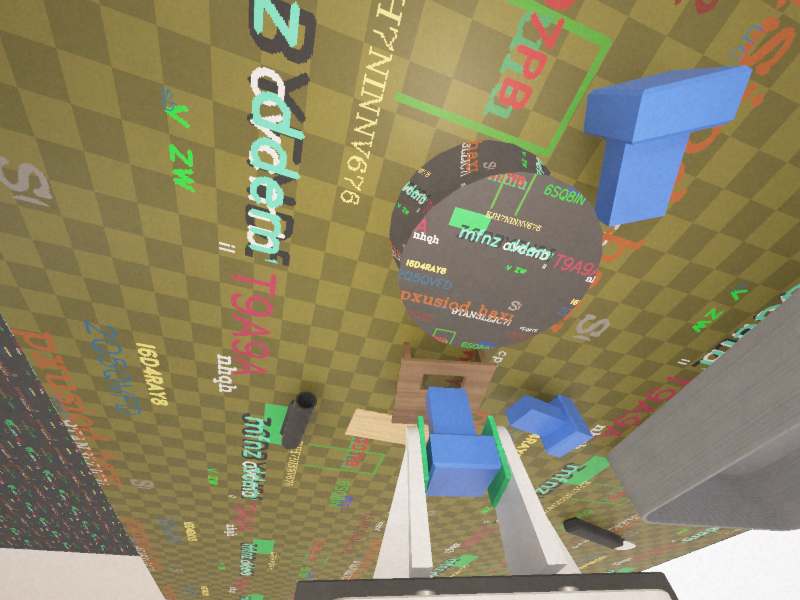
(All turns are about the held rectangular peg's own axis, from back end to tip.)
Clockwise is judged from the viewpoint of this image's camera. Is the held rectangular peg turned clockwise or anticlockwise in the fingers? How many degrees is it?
5° clockwise
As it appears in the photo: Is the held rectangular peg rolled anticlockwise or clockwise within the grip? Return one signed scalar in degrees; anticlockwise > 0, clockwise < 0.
-5
